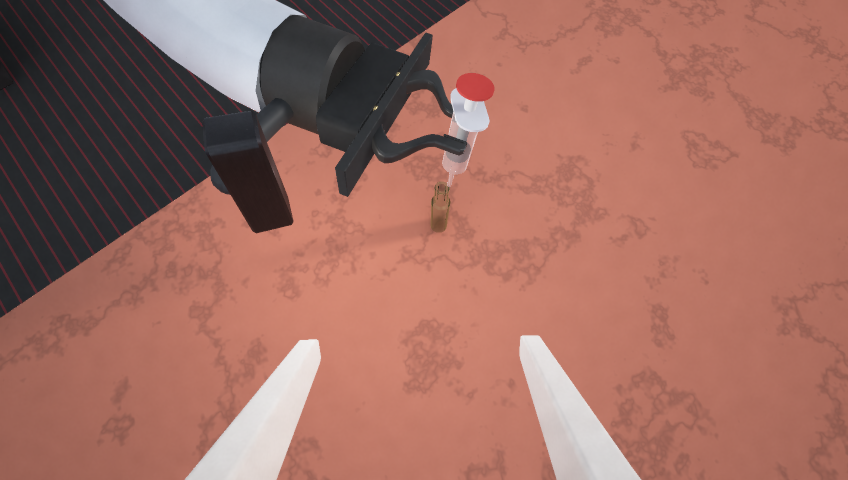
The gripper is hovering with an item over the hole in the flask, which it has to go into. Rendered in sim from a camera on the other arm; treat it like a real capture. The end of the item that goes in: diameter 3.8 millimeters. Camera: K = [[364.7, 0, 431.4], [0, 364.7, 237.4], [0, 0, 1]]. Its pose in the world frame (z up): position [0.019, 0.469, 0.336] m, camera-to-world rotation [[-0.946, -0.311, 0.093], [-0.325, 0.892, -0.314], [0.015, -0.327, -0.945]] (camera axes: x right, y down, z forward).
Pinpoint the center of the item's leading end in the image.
[449, 185]
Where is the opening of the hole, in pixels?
[442, 187]
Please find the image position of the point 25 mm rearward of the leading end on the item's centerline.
[454, 163]
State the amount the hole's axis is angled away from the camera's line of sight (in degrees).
27
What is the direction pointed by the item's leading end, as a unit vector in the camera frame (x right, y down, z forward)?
[-0.12, 0.48, 0.87]
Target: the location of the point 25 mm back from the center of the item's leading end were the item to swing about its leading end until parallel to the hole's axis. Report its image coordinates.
[451, 168]
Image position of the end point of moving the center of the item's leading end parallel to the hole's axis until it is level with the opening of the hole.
[448, 190]
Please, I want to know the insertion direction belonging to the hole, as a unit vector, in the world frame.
[0.00, 0.00, -1.00]
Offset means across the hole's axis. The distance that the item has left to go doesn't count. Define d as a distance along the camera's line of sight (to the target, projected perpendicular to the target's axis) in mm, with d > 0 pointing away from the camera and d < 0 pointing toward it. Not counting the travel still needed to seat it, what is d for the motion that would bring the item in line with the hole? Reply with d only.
1.9
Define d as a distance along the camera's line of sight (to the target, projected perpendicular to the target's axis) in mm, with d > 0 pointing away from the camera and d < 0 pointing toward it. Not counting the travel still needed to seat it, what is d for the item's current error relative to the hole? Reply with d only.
-1.9
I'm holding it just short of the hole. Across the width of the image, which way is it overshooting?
To the right.
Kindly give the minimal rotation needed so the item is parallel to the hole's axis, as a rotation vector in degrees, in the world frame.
[-11, 3, 0]
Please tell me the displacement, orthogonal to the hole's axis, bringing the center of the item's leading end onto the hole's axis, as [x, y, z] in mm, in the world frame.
[5.4, -0.7, 0.0]
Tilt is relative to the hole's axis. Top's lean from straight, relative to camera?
10° away from the camera.
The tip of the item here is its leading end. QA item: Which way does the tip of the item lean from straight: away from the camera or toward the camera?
The tip leans 10° toward the camera.
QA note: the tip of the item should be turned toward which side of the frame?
Right
